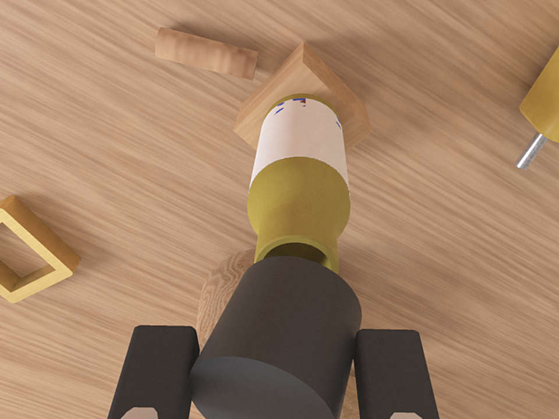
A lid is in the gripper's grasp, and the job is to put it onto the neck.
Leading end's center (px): (299, 304)
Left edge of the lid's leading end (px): (240, 290)
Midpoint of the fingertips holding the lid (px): (276, 339)
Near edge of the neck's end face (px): (297, 236)
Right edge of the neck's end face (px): (338, 271)
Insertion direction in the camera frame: [0.06, -0.58, 0.82]
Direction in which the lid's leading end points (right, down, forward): [0.30, -0.55, 0.78]
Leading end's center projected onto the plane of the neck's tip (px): (300, 265)
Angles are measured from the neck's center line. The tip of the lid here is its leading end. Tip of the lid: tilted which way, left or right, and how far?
14.2° to the right
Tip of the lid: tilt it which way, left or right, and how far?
14.2° to the left
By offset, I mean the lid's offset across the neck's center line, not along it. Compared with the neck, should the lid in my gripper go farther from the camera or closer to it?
It should go farther from the camera.
